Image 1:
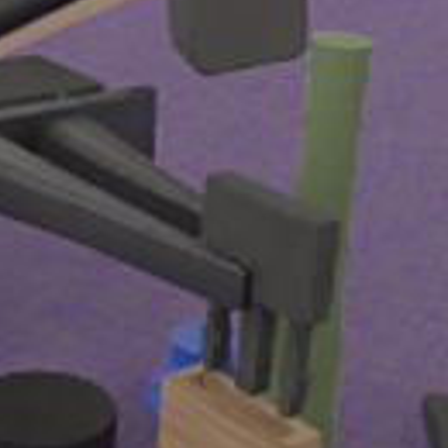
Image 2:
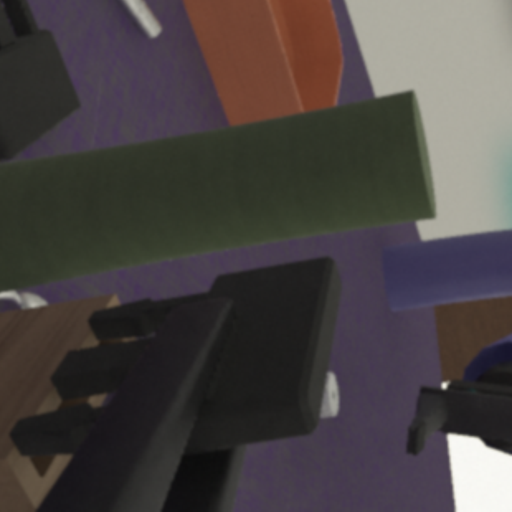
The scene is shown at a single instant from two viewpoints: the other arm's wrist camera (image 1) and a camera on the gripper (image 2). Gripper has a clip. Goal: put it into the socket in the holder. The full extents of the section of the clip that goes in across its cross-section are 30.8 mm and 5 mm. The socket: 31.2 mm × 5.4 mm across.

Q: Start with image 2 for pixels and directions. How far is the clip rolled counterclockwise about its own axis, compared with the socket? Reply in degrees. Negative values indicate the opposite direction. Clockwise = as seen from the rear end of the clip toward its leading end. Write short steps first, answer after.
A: Across its leading end, its midline runs from (56, 364) to (68, 387)
Matched to the socket, that would run from (56, 364) to (68, 387)
So it's rolled about 0°
So: 0

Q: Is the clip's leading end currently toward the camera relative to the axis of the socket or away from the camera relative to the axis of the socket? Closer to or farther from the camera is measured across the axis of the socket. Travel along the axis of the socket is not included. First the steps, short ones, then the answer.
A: Image 2: leading end at (62, 375), socket at (82, 389)
Image 1: leading end at (251, 390), socket at (240, 404)
Let g be the gap along the axis, d the offset away from image 2's camera, and s the offset downward in image 2
s ≈ -2.7 mm
In image 2 it looks -3.0 mm out along the axis: 0.85 g + 0.53 d + 0.01 s = -3.0
In image 1 it looks 3.3 mm out along the axis: 0.87 g - 0.49 d - 0.04 s = 3.3
Solving: g = 0.3 mm, d = -6.0 mm
So: toward

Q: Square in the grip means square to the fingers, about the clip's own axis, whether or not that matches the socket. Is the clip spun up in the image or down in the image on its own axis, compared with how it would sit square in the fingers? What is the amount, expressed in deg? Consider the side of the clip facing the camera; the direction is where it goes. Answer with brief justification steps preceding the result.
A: Across its leading end, its midline runs from (56, 364) to (68, 387)
Square in the fingers, that would run from (56, 364) to (68, 387)
So it's rolled about 0°
So: 0 degrees
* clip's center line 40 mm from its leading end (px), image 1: (268, 219)
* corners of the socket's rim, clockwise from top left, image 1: (183, 378), (202, 372), (299, 431), (281, 439)
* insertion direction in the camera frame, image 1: [-0.07, 0.89, 0.45]
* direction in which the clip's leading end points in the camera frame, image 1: [-0.08, 0.89, 0.44]
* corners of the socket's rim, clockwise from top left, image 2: (114, 317), (124, 339), (41, 480), (27, 455)
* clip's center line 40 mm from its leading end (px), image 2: (296, 337)
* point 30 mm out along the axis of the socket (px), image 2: (250, 362)
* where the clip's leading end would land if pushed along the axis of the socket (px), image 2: (61, 376)
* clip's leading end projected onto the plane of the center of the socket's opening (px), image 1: (251, 391)
